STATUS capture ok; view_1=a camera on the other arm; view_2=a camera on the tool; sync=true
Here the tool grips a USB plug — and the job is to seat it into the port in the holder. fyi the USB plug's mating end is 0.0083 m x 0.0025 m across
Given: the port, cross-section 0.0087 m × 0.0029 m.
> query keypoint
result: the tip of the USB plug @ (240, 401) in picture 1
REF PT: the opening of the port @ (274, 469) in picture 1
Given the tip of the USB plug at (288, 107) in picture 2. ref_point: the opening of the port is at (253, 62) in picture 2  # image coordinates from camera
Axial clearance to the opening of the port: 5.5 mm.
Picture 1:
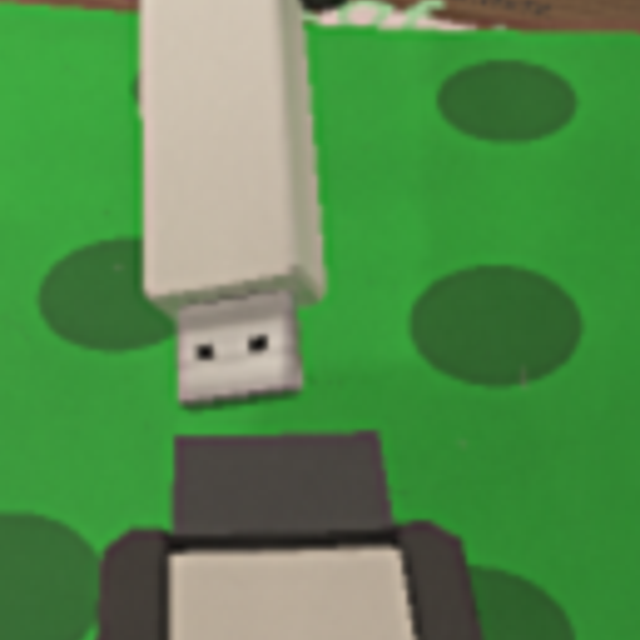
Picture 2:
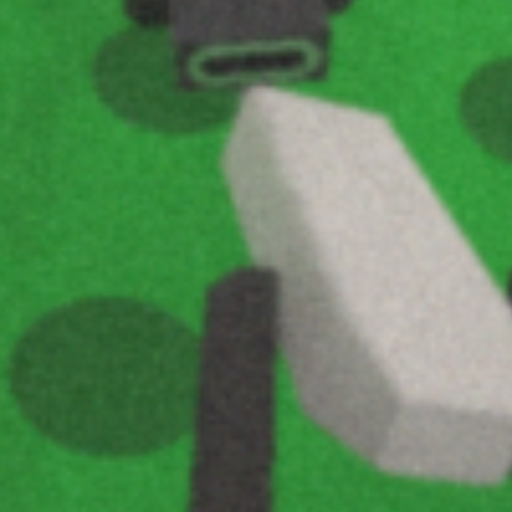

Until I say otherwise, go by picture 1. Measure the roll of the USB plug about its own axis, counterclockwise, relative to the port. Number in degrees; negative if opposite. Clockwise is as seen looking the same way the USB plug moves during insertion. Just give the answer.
-23
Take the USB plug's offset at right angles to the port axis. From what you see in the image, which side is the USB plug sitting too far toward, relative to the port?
The left
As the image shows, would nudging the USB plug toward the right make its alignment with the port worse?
No
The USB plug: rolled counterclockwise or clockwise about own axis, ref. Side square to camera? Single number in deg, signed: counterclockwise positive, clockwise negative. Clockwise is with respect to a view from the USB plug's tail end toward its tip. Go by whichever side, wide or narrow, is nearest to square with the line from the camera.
-19
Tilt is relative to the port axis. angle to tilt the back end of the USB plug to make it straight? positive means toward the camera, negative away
-30°
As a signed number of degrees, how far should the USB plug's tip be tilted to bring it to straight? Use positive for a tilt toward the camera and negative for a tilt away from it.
+30°
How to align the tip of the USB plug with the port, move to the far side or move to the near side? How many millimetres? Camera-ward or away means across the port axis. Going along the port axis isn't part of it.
Far side, 1 mm
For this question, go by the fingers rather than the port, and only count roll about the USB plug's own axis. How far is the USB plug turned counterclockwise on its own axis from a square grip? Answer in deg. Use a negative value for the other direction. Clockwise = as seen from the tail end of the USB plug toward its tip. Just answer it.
-19
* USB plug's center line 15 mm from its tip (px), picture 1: (231, 193)
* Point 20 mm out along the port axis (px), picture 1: (259, 272)
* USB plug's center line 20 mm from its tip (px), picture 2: (340, 216)
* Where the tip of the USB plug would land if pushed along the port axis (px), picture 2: (277, 54)
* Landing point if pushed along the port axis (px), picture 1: (243, 462)
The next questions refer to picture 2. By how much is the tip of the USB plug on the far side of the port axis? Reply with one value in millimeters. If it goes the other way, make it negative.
0
